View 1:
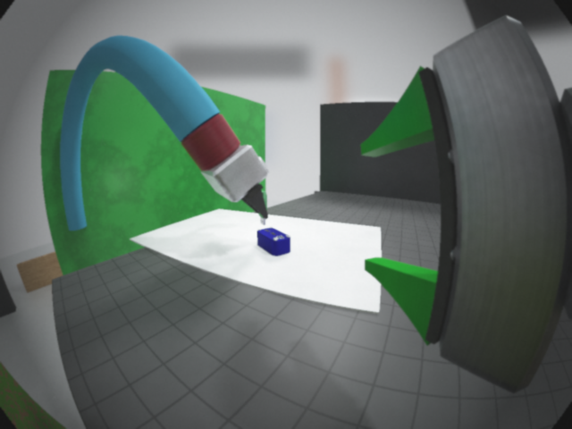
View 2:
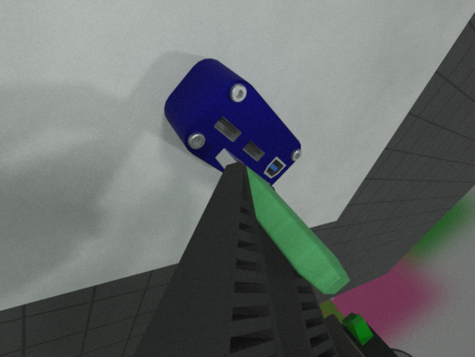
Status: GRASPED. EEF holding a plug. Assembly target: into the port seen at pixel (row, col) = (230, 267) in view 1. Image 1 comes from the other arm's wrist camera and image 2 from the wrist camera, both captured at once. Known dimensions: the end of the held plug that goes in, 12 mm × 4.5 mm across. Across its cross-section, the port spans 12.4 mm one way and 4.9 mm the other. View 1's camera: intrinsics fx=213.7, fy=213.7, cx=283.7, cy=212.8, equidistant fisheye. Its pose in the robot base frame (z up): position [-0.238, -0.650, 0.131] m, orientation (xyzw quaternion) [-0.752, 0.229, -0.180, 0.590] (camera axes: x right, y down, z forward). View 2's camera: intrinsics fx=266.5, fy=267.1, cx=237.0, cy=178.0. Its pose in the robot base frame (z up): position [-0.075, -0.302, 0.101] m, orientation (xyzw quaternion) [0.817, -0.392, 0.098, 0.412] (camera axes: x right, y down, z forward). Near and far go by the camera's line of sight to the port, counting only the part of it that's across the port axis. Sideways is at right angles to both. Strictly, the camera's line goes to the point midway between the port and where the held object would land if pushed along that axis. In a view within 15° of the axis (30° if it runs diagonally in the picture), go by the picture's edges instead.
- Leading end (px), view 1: (262, 224)
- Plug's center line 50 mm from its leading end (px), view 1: (262, 192)
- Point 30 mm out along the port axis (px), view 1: (266, 212)
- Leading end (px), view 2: (229, 159)
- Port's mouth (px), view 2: (228, 129)
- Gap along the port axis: 11.2 mm
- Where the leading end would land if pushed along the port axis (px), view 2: (215, 143)
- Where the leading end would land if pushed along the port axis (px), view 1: (263, 231)
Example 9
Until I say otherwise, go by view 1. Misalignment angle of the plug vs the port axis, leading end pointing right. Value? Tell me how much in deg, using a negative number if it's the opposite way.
-1
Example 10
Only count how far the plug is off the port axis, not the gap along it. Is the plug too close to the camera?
Yes.
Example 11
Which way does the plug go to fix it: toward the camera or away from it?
Away from the camera, 3.1 mm.
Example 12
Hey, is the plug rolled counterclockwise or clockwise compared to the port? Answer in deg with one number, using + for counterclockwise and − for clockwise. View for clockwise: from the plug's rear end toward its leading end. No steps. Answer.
-2
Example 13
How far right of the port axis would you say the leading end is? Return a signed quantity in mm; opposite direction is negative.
-6.3
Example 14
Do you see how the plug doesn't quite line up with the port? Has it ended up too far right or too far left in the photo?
It's ended up too far left.
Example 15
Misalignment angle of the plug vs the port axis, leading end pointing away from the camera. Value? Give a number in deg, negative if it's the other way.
3
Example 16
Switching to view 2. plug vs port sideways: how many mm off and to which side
7.0 mm, left
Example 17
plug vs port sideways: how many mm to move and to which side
7.0 mm, right
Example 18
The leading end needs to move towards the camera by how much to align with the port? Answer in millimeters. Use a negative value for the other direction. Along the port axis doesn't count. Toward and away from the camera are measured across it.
0.6
